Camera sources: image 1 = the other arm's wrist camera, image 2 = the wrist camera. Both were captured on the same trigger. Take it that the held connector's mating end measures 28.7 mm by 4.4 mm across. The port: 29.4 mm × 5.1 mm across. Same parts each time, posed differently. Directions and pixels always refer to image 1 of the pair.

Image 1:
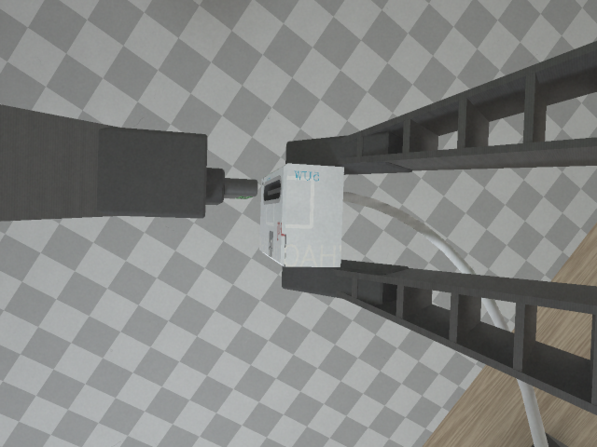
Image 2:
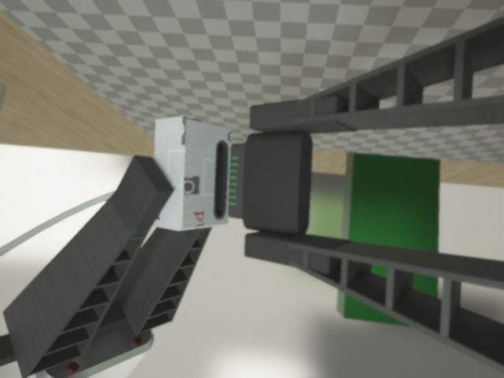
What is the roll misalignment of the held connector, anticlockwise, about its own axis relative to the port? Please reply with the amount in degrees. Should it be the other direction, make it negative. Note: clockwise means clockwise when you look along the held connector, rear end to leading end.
0

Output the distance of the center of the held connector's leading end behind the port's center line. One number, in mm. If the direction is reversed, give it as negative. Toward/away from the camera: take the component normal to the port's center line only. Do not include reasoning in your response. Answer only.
0

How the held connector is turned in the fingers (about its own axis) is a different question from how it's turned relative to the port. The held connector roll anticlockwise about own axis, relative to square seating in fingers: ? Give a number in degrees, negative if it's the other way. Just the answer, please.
0

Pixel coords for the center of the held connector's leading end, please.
(251, 190)

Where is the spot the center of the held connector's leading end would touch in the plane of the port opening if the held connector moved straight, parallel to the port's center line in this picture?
(271, 191)

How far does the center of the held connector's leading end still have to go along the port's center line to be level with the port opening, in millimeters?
6 mm

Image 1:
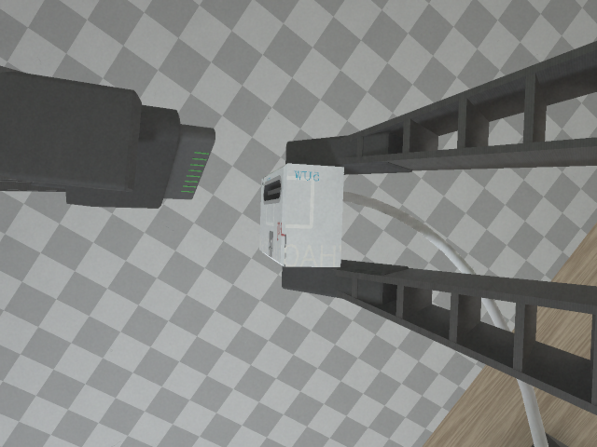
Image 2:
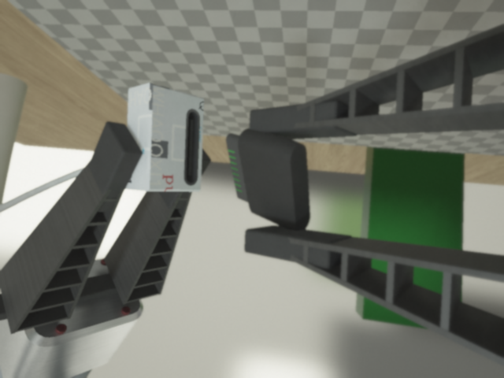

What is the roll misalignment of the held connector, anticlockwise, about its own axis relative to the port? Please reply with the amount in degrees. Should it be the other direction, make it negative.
31

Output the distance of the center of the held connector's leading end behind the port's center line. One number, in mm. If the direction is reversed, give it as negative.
-7

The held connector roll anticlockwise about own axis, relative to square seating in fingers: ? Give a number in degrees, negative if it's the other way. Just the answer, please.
31

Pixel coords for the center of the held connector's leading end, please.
(201, 167)

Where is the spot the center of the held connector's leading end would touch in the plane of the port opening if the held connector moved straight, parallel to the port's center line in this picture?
(276, 171)

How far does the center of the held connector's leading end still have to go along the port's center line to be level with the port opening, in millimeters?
20 mm
